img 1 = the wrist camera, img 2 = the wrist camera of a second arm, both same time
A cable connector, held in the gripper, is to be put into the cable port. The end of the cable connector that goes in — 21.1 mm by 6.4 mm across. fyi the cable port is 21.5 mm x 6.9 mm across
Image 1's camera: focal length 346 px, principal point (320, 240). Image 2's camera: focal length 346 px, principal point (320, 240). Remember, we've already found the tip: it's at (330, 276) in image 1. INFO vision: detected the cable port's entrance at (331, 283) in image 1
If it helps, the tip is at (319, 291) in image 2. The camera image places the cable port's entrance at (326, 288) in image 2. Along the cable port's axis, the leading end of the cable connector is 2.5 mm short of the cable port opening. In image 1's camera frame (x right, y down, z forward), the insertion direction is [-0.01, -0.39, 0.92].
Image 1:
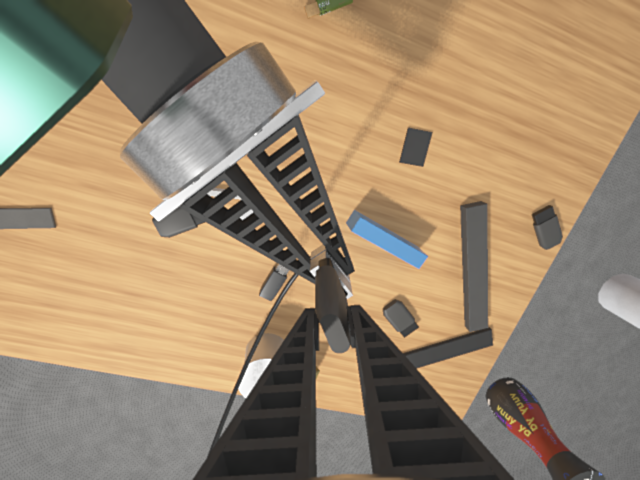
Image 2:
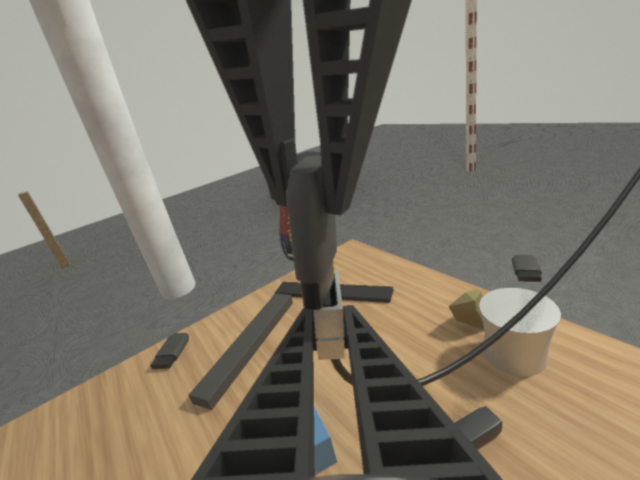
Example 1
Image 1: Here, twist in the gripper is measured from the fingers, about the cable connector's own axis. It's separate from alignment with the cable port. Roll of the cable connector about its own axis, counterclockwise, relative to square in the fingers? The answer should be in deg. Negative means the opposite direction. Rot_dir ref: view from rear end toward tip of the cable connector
16

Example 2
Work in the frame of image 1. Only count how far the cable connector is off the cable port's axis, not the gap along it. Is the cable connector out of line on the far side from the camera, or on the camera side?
On the camera side, 5.4 mm.

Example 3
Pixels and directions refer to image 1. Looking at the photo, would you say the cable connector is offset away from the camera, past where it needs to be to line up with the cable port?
No

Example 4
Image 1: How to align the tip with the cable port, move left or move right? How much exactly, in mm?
Right, 0.3 mm

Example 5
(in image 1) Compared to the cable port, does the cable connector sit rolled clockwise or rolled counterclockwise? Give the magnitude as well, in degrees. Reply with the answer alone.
Clockwise, 16°

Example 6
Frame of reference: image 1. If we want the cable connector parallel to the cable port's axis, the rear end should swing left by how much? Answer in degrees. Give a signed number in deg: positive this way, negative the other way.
0

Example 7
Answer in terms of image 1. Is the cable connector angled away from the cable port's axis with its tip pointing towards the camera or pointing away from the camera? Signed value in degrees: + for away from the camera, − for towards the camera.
0
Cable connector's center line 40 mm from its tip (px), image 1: (334, 326)
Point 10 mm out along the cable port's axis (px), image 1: (332, 293)
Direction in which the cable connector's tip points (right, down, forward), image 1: [-0.01, -0.39, 0.92]
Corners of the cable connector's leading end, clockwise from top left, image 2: (318, 273), (335, 275), (321, 311), (301, 309)
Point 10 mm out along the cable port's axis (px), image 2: (325, 264)
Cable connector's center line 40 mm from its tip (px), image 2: (310, 179)
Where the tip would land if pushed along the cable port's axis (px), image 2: (320, 296)
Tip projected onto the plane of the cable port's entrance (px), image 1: (330, 274)

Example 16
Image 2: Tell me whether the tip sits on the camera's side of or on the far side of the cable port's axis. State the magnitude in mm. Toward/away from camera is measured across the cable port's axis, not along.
Camera's side, 4.7 mm

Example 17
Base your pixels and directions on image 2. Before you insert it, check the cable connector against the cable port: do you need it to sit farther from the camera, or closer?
Farther
